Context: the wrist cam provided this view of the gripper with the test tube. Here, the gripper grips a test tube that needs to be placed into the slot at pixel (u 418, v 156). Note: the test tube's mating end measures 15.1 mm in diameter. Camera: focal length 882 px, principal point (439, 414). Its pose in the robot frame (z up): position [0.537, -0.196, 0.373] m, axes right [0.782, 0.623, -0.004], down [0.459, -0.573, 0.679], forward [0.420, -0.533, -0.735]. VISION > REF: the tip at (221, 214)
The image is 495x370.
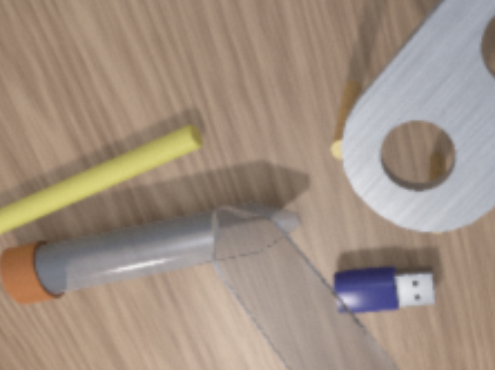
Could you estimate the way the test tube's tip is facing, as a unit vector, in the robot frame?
[-0.49, -0.26, -0.84]
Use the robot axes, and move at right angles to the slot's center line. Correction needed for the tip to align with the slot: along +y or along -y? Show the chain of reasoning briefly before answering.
Move right ≈ 39.1 mm, along [0.92, 0.40, 0.00]
Move farther from the camera ≈ -0.4 mm, along [0.40, -0.92, 0.00]
y: 39.1 × 0.4 + -0.4 × -0.92 = 16.0 mm
So: +y
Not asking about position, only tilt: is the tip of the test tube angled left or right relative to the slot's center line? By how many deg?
Left, 33°
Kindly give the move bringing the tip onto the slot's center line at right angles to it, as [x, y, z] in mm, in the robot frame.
[35.7, 16.1, 0.0]
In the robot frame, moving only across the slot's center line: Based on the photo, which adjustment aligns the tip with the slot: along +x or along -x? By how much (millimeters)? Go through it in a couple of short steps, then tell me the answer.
Move right ≈ 39.1 mm, along [0.92, 0.40, 0.00]
Move farther from the camera ≈ -0.4 mm, along [0.40, -0.92, 0.00]
x: 39.1 × 0.92 + -0.4 × 0.4 = 35.8 mm
So: +x, 35.8 mm
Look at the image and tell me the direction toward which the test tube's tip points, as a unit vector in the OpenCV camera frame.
[-0.54, -0.64, 0.55]
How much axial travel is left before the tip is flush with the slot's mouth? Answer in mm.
44.1 mm
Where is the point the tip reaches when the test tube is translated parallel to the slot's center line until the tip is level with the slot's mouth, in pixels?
(256, 118)
